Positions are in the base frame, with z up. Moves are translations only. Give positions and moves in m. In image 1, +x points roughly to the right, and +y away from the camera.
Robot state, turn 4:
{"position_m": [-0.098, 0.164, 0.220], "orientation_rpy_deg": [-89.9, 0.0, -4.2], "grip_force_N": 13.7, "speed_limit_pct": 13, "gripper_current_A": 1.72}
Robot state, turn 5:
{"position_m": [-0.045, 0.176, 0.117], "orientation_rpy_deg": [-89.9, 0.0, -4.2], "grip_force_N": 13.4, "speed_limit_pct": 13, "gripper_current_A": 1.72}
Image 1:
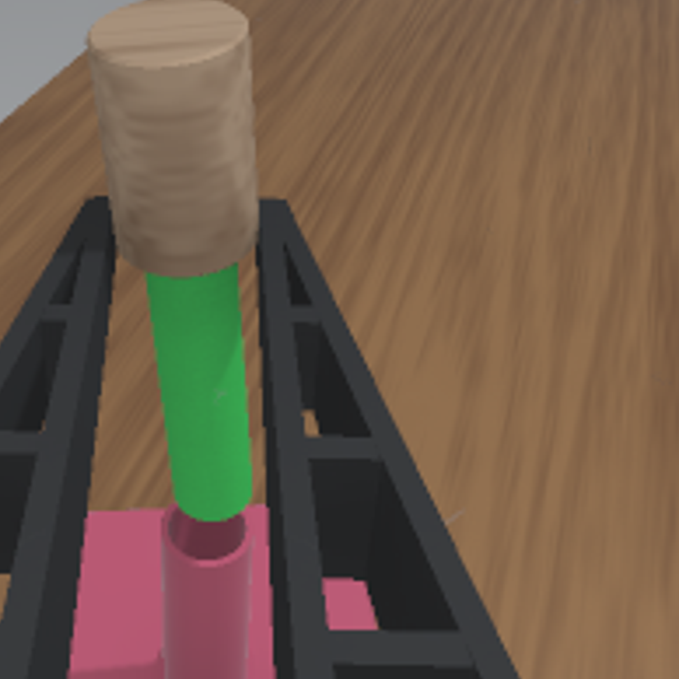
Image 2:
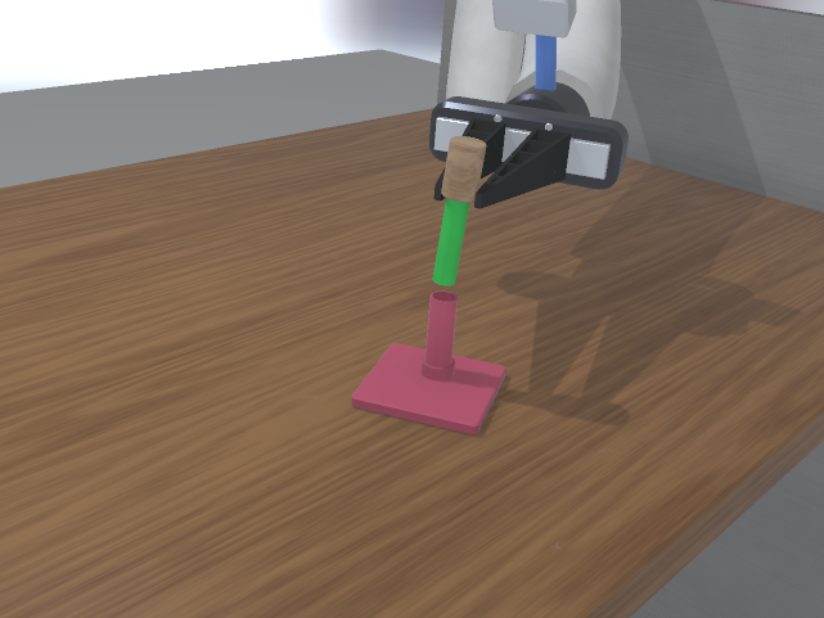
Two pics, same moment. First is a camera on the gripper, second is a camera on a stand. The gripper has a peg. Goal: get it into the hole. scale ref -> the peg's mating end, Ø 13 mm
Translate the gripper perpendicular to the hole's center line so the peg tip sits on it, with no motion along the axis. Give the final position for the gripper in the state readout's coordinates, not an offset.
[-0.046, 0.176, 0.117]
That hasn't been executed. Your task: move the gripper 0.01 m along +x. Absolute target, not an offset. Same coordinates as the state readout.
[-0.035, 0.176, 0.117]
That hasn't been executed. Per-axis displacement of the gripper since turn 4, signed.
[0.053, 0.012, -0.103]
